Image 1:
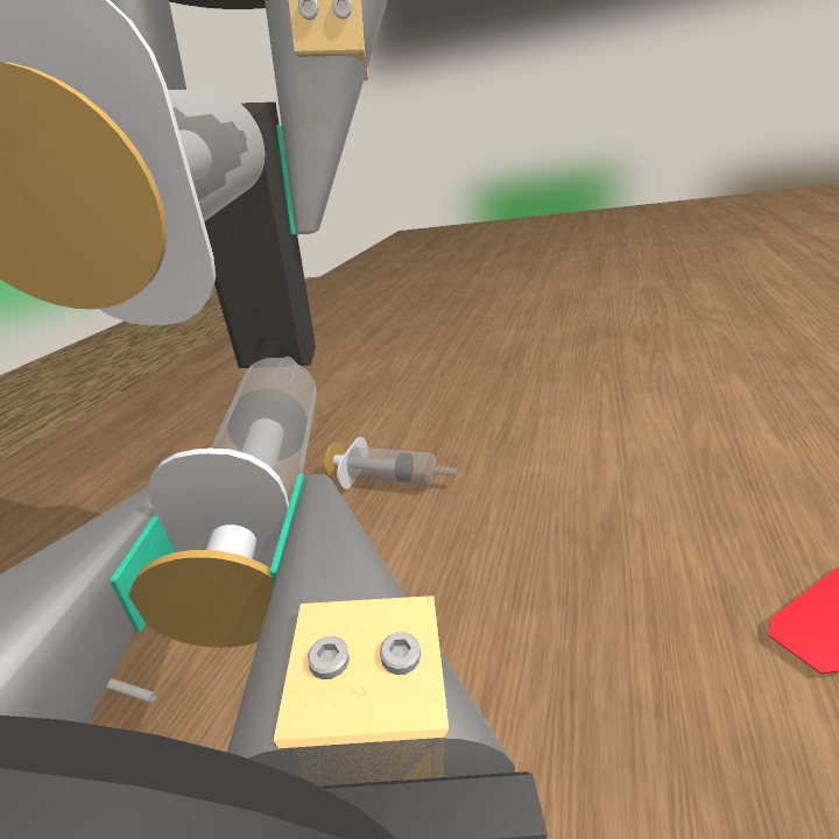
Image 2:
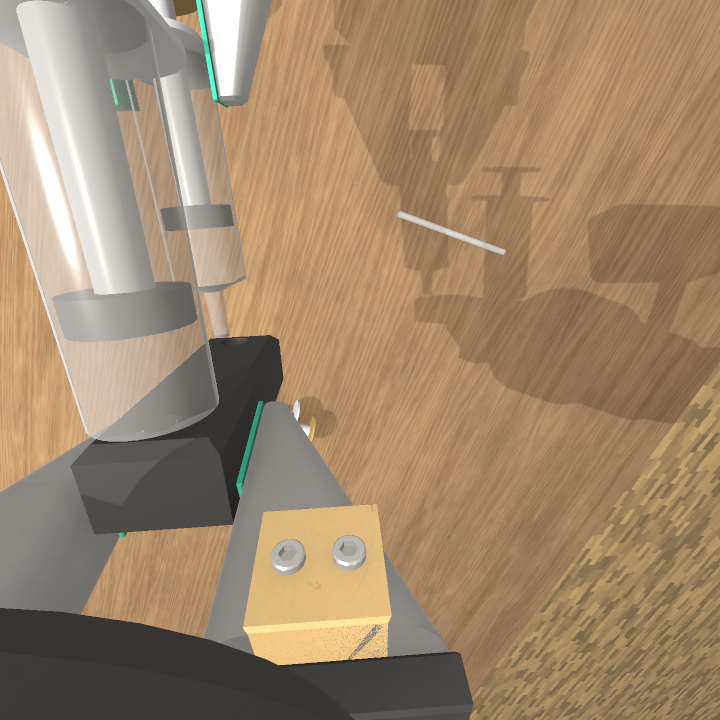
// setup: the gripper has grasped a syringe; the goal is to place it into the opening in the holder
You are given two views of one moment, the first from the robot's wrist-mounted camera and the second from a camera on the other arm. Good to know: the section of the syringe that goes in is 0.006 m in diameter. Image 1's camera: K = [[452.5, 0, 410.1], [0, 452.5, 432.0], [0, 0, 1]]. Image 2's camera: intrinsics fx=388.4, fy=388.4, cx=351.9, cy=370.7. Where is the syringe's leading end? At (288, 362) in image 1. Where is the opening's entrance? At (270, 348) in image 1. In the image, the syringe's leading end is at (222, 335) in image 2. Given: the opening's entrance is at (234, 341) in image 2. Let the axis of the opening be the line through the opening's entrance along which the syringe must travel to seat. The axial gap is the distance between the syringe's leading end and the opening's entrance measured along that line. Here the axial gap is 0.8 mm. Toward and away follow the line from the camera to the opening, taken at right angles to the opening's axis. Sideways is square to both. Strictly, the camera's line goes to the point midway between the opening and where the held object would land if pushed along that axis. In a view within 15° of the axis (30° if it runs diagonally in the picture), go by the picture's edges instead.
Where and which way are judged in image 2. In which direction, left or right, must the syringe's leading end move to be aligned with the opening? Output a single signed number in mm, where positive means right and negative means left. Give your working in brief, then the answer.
Tip at (222, 335), opening at (234, 341)
Gap along the axis ≈ 0.8 mm
Pushed straight in, it lands at (222, 338)
Its miss has a component of 11.2 px left
Scale that way ≈ 3.15 px/mm
Offset = 11.2 / 3.15 = 3.6 mm
=> +3.6
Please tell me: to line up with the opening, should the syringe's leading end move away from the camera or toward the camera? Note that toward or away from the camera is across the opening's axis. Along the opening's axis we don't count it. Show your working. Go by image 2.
Image 2: tip at (222, 335), opening at (234, 341)
Image 1: tip at (288, 362), opening at (270, 348)
Let g be the gap along the axis, d the offset away from image 2's camera, and s the offset to the right in image 2
s ≈ -3.5 mm
In image 2 it looks 2.3 mm out along the axis: 0.97 g + 0.25 d = 2.3
In image 1 it looks 7.1 mm across the axis (right is positive): 0.74 d - 0.67 s = 7.1
Solving: g = 0.7 mm, d = 6.4 mm
=> Toward
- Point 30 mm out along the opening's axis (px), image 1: (249, 397)
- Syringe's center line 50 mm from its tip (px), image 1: (259, 455)
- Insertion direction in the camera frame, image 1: [-0.05, -0.60, 0.80]
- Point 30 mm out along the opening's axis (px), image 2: (219, 244)
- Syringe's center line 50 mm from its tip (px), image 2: (188, 170)
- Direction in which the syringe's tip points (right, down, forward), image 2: [0.07, 0.93, 0.36]
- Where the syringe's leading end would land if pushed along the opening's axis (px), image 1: (288, 361)
